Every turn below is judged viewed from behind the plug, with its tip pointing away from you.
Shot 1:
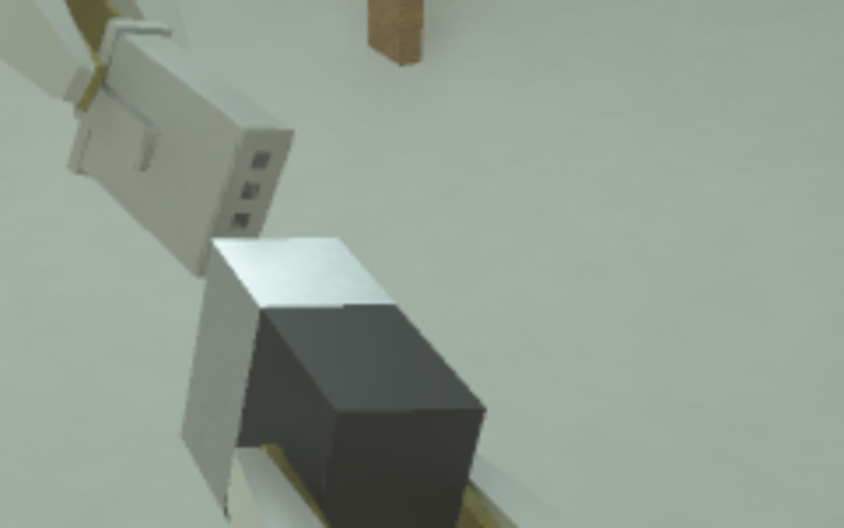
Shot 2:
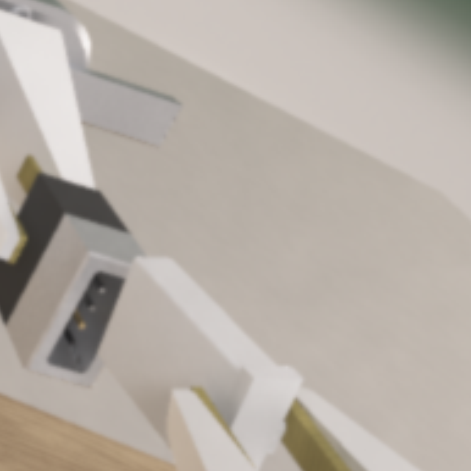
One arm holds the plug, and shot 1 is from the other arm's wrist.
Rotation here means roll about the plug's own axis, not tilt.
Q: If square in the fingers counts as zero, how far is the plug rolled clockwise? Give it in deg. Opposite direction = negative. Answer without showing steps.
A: 11
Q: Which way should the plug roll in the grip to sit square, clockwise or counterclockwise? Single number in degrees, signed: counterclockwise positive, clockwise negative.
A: 11
